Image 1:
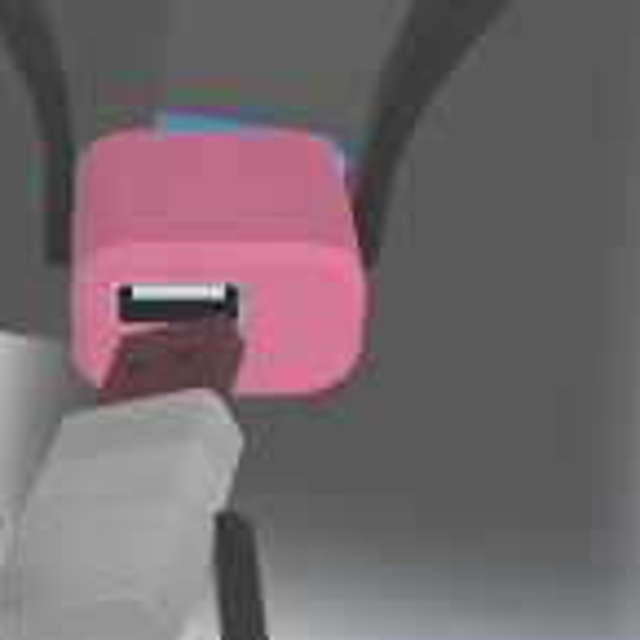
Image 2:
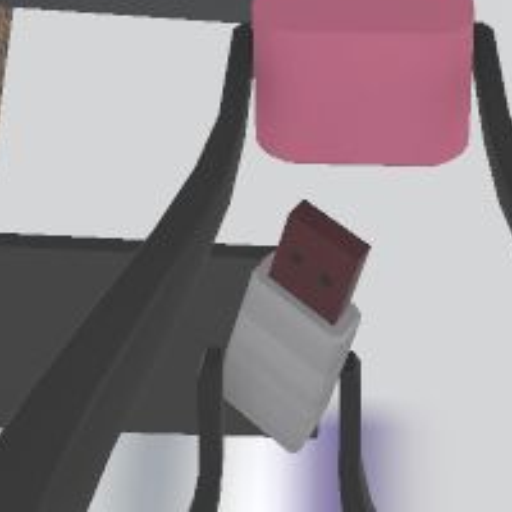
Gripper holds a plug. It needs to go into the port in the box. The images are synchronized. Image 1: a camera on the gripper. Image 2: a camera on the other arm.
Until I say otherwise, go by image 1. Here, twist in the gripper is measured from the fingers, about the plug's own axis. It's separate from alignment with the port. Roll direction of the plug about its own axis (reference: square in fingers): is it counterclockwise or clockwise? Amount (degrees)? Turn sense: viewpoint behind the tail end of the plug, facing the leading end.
Counterclockwise, 28°
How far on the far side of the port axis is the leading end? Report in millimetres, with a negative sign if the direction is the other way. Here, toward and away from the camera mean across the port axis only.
-4.9
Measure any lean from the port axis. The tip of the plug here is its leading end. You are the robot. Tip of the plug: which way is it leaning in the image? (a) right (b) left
a
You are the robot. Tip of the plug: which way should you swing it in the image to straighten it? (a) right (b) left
b
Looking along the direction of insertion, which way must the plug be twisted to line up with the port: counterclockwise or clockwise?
clockwise
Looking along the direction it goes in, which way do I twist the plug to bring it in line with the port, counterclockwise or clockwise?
Twist it 28° clockwise.
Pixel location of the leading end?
(183, 340)
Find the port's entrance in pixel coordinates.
(178, 304)
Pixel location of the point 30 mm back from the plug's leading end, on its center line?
(96, 585)
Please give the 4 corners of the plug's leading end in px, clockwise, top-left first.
(120, 334), (228, 310), (248, 346), (140, 369)
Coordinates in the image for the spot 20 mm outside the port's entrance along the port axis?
(187, 443)
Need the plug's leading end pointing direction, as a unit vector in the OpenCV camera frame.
[0.25, -0.49, 0.84]
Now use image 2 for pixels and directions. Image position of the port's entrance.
(332, 139)
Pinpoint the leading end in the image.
(329, 229)
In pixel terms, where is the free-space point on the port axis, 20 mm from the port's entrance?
(332, 253)
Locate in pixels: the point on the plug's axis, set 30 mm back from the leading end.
(275, 381)
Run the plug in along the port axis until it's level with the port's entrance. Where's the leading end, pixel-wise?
(329, 162)
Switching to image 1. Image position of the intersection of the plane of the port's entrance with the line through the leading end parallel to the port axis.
(178, 266)
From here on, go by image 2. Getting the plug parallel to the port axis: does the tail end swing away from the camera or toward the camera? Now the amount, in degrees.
Toward, 2°
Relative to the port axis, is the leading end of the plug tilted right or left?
Right
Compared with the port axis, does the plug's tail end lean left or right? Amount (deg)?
Left, 16°
